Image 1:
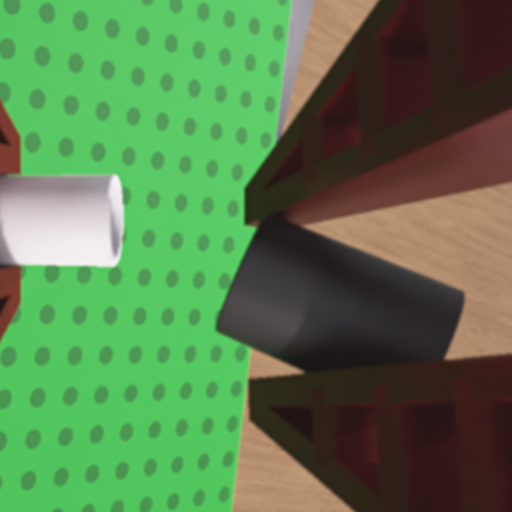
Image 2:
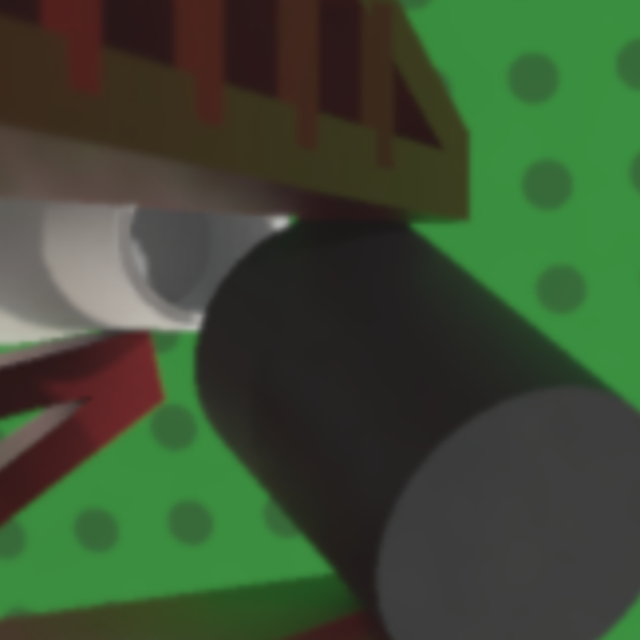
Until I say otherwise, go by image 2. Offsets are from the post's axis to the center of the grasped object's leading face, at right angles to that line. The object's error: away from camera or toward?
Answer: Away from the camera.
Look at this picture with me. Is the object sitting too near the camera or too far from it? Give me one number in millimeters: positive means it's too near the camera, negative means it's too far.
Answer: -1.0 mm
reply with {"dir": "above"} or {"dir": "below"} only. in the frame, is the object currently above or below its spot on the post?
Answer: {"dir": "below"}
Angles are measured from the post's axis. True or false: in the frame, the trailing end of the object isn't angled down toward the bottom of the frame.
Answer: False
